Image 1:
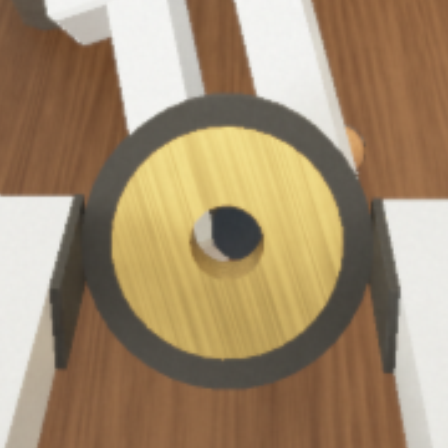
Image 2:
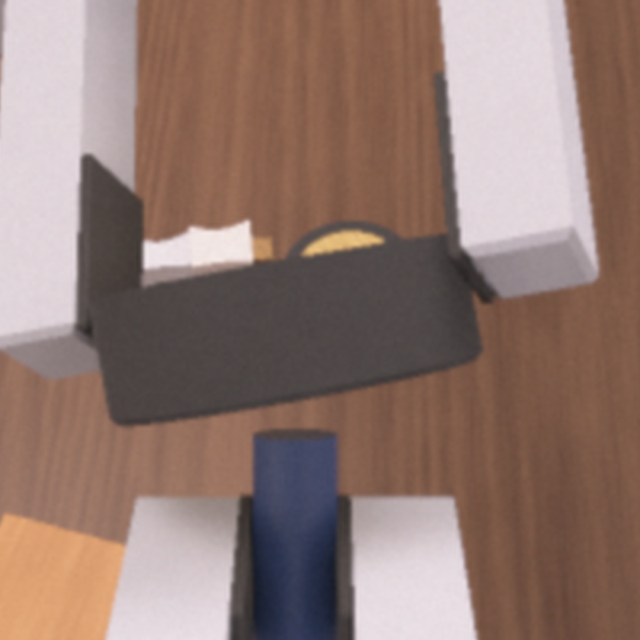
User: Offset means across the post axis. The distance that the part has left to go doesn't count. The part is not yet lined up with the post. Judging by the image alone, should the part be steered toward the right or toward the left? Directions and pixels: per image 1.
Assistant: Toward the right
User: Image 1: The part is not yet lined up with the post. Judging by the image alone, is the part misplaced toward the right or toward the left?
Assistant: Toward the left
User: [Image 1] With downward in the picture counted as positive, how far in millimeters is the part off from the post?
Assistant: -1.3 mm
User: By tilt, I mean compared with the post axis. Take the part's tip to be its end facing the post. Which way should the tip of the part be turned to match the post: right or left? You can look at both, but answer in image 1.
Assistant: Right
